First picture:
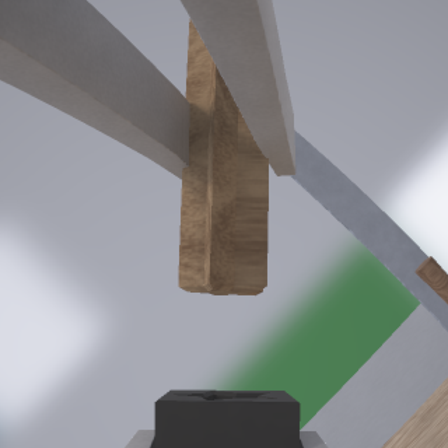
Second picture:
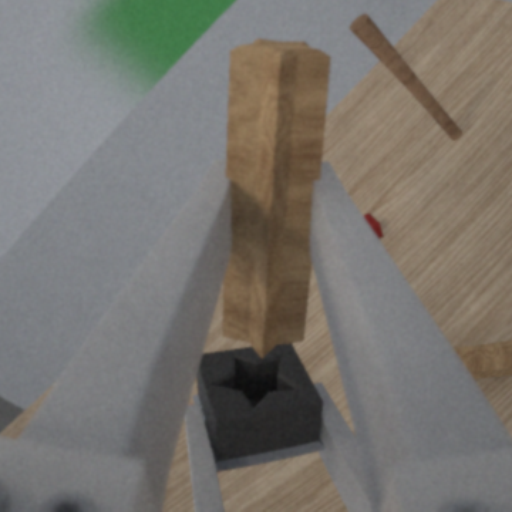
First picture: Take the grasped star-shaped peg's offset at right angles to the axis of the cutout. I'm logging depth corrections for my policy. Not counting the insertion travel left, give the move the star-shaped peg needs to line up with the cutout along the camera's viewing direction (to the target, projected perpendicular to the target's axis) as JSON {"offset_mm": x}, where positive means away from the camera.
{"offset_mm": 8.0}
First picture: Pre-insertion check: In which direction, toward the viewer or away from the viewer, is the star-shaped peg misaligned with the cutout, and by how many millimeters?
Toward the viewer, 8.0 mm
